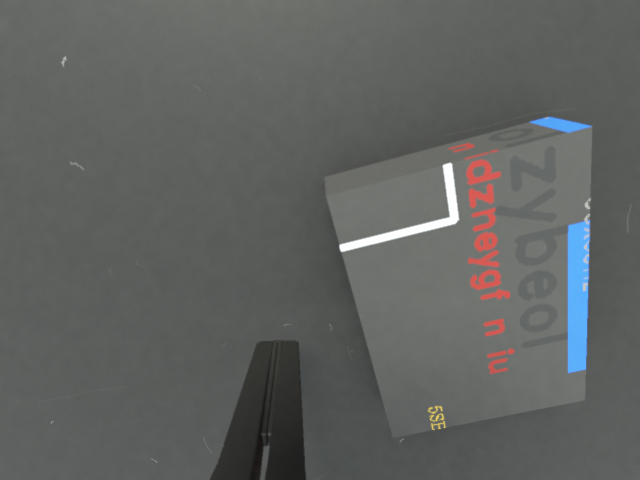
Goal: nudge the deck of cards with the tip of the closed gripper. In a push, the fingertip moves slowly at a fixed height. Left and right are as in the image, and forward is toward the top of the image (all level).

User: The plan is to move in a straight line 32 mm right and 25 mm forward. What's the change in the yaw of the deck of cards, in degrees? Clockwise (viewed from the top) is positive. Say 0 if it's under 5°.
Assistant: 18

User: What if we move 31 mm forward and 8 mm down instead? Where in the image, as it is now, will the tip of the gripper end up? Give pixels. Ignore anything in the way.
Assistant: (275, 237)
